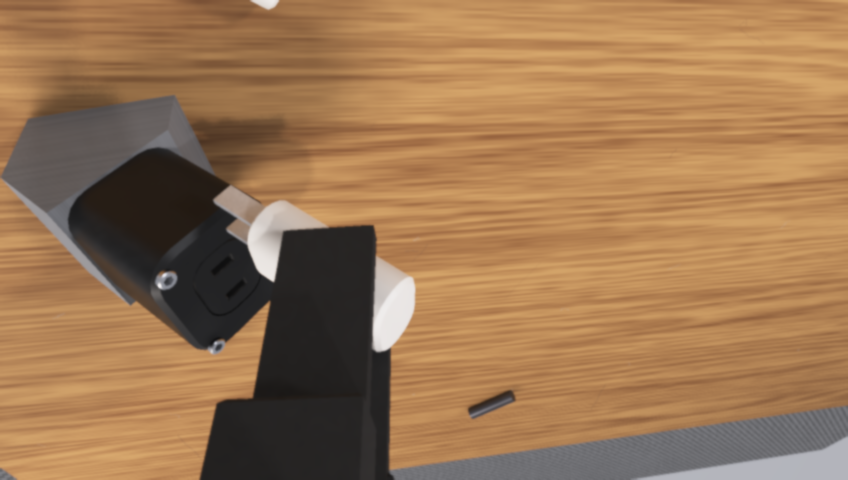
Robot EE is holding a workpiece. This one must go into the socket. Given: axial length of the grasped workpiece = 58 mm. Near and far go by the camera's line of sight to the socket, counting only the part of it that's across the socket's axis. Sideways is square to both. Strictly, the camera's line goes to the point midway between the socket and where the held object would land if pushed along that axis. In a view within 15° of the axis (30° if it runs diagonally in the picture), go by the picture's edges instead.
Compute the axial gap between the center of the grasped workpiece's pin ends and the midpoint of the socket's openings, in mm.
5.2
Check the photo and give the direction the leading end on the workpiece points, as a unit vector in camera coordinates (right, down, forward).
[-0.82, -0.48, 0.31]
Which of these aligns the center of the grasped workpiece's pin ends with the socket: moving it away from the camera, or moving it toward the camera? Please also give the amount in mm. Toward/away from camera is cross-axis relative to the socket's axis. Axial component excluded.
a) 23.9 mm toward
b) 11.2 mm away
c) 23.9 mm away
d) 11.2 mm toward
c
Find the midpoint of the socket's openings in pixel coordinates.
(229, 277)
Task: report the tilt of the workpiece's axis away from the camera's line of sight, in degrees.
53
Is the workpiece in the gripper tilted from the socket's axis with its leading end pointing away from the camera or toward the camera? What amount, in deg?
7° toward
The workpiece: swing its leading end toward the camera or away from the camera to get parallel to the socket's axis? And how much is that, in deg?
7° away
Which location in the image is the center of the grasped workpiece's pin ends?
(228, 208)
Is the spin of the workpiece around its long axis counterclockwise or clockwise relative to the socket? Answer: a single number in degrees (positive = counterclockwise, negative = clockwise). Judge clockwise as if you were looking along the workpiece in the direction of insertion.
0
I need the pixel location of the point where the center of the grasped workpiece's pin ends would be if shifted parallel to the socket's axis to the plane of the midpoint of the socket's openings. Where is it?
(216, 201)
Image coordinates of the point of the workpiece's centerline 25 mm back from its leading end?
(295, 251)
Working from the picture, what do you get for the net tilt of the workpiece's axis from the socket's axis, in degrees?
7
